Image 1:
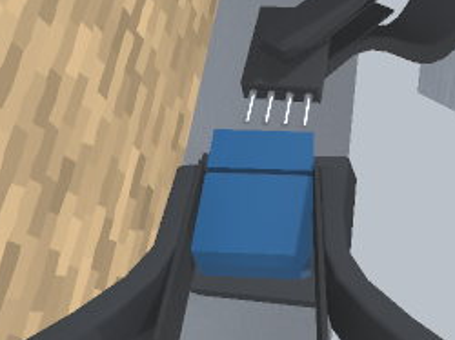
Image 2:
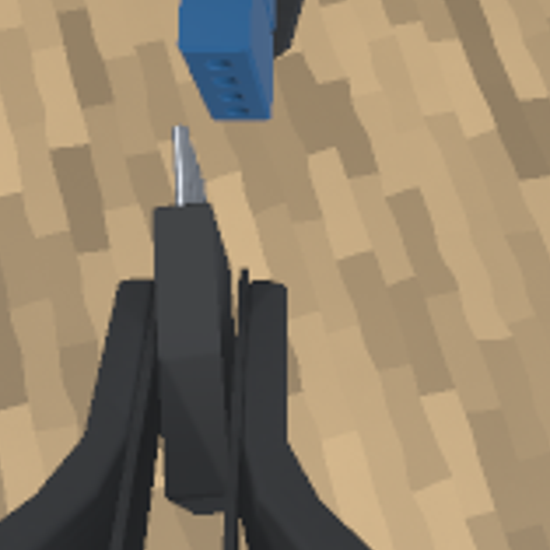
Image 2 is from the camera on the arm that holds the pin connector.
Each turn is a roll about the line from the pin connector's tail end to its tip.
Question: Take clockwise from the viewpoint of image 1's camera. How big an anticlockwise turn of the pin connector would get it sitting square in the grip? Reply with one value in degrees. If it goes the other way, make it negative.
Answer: 4
